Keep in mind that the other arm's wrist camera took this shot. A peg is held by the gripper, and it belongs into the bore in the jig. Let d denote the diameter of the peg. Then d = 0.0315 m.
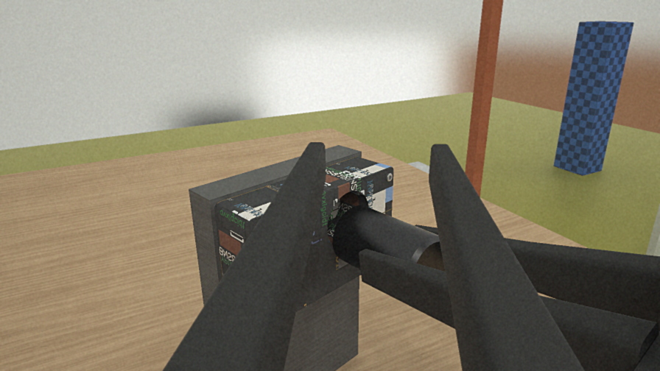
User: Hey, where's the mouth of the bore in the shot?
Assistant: [348, 219]
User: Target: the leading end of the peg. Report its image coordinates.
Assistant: [352, 232]
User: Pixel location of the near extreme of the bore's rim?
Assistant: [331, 211]
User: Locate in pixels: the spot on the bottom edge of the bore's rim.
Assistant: [337, 247]
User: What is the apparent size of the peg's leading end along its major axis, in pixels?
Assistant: 51 px
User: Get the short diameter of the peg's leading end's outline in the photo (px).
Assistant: 35 px
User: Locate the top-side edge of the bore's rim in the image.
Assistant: [360, 192]
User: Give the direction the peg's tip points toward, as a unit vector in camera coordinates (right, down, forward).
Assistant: [-0.63, -0.24, 0.74]
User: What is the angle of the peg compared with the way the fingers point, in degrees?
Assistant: 8°
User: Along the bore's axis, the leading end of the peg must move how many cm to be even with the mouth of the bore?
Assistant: 0.1 cm
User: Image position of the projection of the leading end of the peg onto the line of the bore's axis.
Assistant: [350, 220]
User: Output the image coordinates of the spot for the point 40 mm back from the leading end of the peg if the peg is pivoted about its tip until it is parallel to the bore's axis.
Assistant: [413, 259]
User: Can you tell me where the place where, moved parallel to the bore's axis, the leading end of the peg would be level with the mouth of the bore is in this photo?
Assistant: [350, 231]
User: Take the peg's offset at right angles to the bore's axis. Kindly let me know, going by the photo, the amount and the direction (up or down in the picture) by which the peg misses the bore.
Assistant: Down, 5 mm
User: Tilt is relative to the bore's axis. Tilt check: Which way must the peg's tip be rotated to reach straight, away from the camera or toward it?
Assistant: The tip must be rotated 6° toward the camera.
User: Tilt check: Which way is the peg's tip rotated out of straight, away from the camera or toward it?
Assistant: The tip is rotated 6° away from the camera.
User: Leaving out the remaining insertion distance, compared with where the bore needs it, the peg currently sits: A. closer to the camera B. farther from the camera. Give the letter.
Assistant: B
